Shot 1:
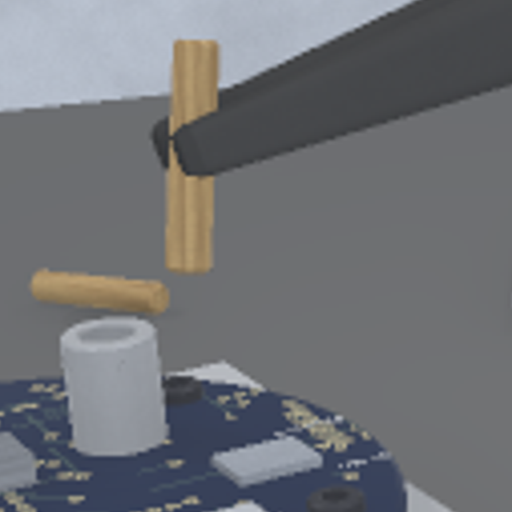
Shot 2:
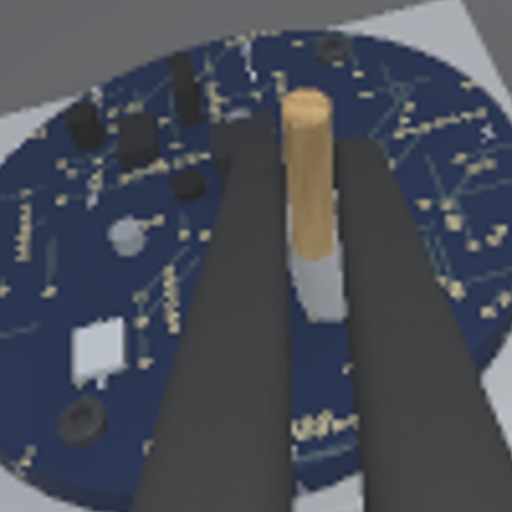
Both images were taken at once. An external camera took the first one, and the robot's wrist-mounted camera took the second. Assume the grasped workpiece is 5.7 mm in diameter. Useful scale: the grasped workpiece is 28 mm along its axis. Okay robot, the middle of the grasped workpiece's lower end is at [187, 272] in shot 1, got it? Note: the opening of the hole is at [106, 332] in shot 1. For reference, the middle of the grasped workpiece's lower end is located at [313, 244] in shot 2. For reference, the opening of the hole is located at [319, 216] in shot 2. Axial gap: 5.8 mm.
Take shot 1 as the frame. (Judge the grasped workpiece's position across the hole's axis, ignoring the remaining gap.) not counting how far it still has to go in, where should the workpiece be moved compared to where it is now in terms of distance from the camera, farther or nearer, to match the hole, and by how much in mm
nearer, 2.3 mm
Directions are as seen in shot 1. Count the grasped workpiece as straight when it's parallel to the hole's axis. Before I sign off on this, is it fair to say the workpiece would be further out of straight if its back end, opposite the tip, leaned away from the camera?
Yes
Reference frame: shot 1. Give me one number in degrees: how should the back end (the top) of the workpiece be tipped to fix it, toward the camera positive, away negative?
+11°
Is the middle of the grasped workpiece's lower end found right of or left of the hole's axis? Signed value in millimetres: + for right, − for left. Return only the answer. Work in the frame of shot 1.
10.8
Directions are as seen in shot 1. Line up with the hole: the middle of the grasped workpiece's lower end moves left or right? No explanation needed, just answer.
left
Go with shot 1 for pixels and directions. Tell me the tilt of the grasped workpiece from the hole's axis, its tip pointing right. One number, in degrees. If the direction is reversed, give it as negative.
-9
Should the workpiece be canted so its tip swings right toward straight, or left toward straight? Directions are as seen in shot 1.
Right
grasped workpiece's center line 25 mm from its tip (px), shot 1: [195, 65]
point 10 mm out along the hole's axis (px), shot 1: [96, 254]
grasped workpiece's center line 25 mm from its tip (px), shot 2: [306, 120]
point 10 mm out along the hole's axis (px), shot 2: [305, 162]
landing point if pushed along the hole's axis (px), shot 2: [322, 275]
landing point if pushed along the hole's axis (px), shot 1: [192, 316]
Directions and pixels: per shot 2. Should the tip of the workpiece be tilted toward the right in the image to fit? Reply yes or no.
yes
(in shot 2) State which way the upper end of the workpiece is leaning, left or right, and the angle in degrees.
Right, 7 degrees
